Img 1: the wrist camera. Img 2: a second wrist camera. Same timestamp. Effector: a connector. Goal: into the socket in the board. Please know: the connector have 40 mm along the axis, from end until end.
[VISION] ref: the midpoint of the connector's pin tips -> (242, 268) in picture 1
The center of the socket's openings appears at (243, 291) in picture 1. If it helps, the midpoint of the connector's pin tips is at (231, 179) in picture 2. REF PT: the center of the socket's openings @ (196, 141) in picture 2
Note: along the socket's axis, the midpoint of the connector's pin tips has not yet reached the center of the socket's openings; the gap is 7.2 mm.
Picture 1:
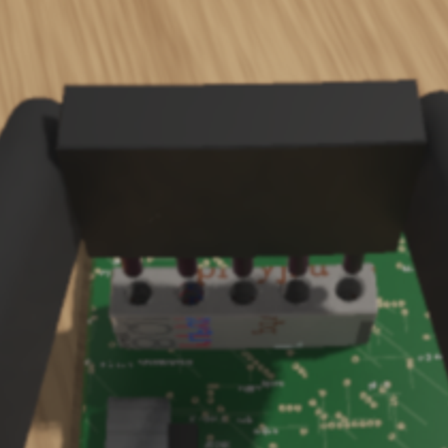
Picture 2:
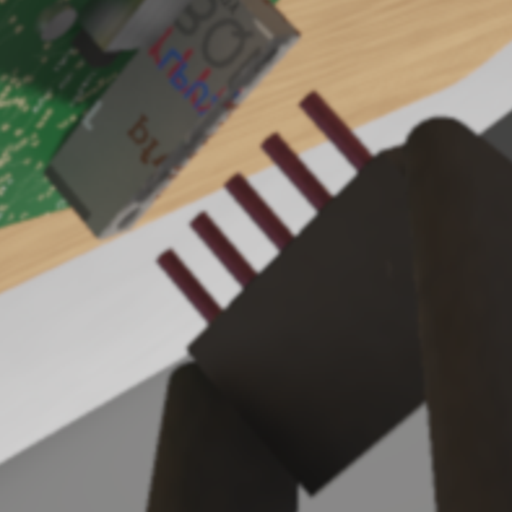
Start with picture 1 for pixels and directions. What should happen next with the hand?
It's lined up and straight, so push it straight in.
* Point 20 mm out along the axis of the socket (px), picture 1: (242, 229)
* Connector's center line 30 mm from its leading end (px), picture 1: (241, 160)
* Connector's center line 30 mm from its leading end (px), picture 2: (376, 347)
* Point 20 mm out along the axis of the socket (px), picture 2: (291, 250)
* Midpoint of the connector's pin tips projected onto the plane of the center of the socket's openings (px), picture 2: (198, 141)
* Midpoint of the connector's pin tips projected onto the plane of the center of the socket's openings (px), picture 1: (243, 288)
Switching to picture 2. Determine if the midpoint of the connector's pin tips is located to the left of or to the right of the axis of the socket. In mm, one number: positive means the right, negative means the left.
0.2
